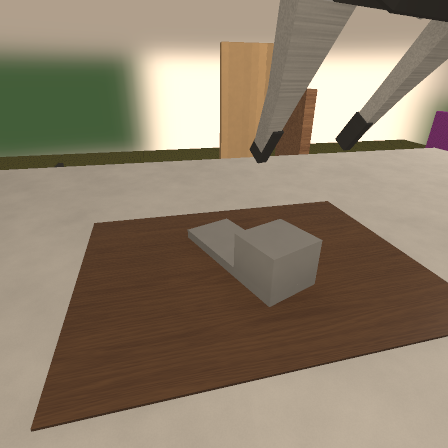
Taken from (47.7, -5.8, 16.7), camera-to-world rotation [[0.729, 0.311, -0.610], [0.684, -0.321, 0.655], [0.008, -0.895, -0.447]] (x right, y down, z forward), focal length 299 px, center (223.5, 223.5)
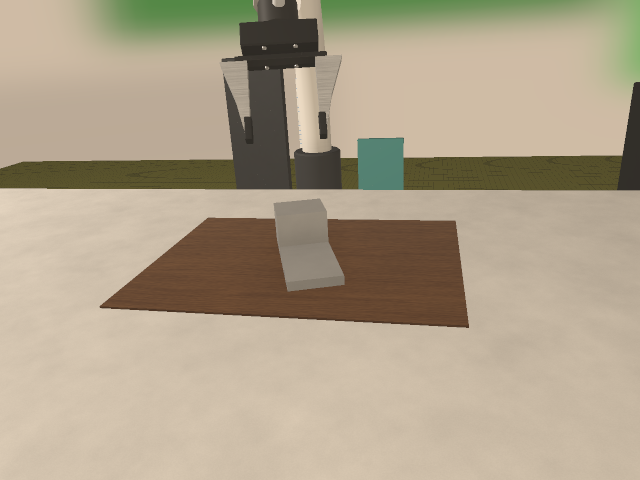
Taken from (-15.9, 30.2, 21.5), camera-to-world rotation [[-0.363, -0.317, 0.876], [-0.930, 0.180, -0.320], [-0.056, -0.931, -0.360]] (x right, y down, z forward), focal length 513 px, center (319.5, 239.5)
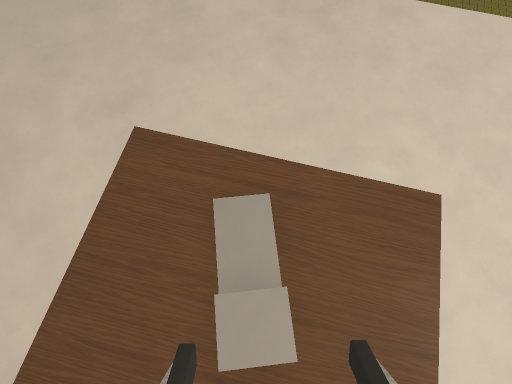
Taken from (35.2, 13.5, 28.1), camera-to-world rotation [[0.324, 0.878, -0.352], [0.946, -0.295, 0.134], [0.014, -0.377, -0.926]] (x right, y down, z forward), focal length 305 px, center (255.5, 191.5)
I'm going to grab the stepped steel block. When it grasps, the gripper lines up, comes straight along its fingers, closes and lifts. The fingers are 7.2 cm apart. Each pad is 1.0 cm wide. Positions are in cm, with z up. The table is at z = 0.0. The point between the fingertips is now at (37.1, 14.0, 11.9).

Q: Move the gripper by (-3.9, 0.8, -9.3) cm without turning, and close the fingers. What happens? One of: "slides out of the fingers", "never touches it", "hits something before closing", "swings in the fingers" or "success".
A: success
